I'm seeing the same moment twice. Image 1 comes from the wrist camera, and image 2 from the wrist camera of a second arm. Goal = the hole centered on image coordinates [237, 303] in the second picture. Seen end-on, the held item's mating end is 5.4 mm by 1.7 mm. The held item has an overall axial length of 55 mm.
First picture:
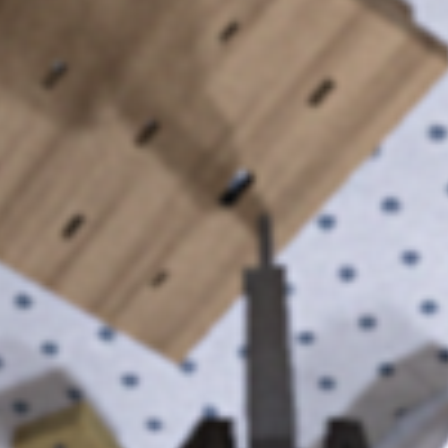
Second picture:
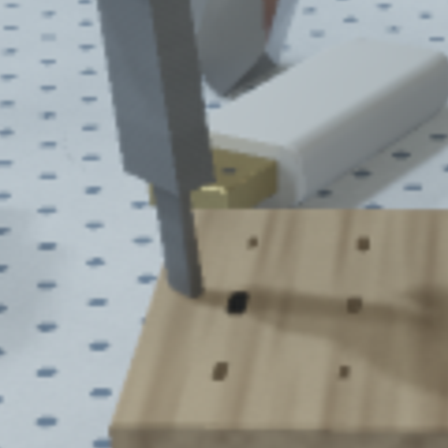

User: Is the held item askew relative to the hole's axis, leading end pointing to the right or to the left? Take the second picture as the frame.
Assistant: Right

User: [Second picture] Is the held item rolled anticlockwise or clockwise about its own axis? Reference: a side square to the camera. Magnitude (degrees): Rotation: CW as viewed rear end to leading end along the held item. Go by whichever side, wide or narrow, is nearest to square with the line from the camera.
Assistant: Hard to tell from this view: somewhere between 25° anticlockwise and 59° anticlockwise. I'd look again from closer, or from another side.

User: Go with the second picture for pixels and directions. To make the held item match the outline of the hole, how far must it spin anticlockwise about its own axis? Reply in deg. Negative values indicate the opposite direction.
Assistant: -40

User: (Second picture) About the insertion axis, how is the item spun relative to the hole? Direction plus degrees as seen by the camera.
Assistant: CCW 40°

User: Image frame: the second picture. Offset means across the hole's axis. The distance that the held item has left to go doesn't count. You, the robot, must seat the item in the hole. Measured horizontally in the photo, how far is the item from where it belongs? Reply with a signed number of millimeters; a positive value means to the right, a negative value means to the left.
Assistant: -5.2 mm

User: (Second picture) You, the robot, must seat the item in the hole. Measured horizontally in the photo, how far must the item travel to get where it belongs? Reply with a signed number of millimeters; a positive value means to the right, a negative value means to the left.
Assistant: +5.2 mm

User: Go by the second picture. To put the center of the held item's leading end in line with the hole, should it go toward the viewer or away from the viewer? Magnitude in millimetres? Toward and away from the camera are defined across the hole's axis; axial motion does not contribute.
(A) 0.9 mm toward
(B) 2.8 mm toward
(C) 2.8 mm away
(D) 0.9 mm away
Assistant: B
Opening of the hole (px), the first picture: (236, 189)
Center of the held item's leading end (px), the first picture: (266, 228)
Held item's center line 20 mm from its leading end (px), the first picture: (269, 348)
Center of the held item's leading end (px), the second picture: (186, 291)
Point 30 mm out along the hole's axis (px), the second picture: (226, 28)
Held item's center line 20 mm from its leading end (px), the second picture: (159, 113)
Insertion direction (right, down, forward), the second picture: [0.03, 0.93, 0.36]
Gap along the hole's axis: 0.3 mm
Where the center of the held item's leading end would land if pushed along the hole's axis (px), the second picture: (186, 294)
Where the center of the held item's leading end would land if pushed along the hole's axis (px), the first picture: (266, 226)

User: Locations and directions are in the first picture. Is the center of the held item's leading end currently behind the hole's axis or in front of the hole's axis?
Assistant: Behind

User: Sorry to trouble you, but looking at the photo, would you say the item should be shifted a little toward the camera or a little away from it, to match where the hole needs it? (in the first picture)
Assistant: toward
